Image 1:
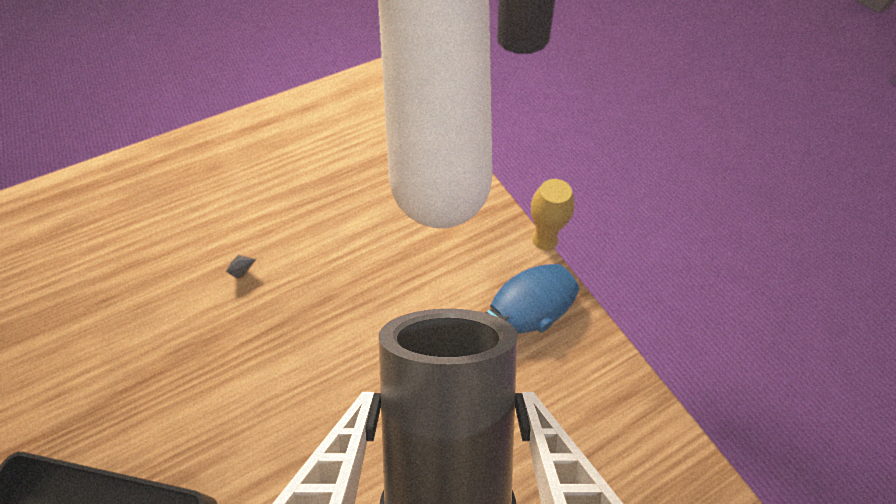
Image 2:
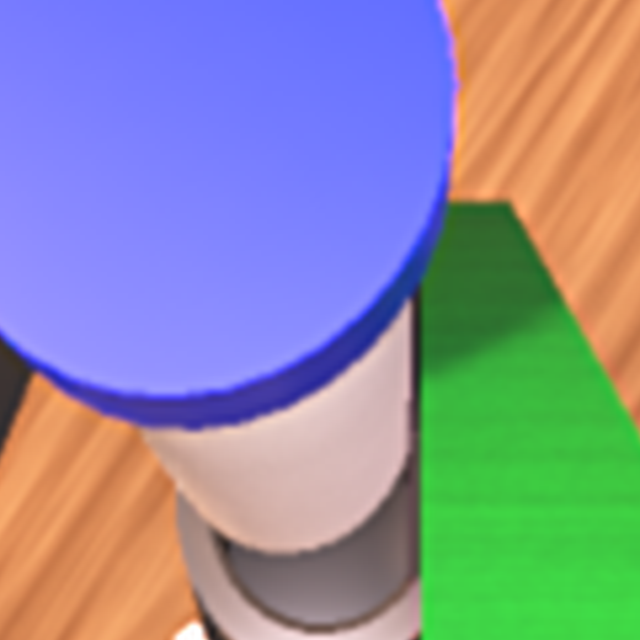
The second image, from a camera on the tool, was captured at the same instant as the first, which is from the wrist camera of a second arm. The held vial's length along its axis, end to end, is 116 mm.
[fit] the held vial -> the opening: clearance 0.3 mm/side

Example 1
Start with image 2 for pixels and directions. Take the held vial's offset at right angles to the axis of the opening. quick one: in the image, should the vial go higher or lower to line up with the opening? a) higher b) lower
b
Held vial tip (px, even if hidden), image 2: (297, 421)
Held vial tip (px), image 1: (442, 226)

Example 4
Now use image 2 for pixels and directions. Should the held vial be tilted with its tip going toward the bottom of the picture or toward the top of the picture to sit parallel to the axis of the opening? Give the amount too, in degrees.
1 degree up
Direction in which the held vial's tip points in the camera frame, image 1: [0.04, 0.98, 0.20]

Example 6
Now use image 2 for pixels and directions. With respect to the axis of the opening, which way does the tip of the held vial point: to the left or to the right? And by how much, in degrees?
3 degrees right

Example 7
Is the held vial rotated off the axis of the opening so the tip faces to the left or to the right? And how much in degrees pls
3 degrees right
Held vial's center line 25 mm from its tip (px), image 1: (438, 131)
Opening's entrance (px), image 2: (325, 486)
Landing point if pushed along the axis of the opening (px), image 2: (298, 456)
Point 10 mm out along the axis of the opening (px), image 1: (447, 297)
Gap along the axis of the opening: 28.4 mm
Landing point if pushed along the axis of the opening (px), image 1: (442, 326)

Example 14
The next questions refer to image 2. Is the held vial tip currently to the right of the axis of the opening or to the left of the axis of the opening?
Left

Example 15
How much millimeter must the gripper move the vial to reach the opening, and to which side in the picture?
3.6 mm to the right
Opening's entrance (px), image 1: (447, 332)
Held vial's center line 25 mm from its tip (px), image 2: (283, 379)
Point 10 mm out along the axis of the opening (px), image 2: (326, 476)

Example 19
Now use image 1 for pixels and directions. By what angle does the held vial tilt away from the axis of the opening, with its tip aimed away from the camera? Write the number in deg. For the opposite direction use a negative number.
-2

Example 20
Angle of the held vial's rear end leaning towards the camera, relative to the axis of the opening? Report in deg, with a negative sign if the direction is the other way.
-2
